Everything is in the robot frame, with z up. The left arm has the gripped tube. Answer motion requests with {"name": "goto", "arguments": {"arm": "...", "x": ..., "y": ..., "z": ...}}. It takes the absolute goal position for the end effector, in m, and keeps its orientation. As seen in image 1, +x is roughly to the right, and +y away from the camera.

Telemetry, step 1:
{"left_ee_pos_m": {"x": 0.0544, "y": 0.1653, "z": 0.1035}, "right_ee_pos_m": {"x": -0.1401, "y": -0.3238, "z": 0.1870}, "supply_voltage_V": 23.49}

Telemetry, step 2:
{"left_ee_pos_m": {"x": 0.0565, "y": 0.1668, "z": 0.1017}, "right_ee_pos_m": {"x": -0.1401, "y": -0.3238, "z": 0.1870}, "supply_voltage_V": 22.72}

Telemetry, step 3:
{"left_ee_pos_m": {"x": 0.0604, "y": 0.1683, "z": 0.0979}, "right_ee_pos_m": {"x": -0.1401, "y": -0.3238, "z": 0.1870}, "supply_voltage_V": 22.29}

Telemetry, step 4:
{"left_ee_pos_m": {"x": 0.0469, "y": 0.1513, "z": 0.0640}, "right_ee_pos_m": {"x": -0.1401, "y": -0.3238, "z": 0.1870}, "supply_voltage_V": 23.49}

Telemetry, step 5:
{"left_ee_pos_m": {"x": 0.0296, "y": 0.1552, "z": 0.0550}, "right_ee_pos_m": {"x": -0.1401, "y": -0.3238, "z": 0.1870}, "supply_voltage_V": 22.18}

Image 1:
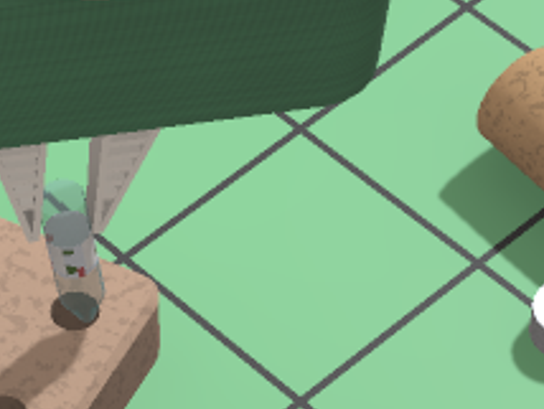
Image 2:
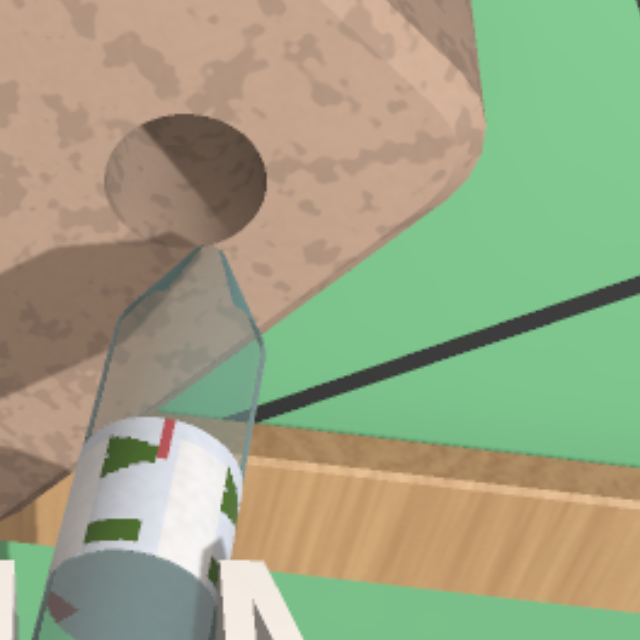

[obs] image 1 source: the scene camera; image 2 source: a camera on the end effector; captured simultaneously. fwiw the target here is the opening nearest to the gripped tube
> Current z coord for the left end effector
0.0550 m
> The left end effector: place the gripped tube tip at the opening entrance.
{"name": "goto", "arguments": {"arm": "left", "x": 0.0267, "y": 0.1591, "z": 0.0527}}
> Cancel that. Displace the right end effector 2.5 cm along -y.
{"name": "goto", "arguments": {"arm": "right", "x": -0.1401, "y": -0.3488, "z": 0.1870}}
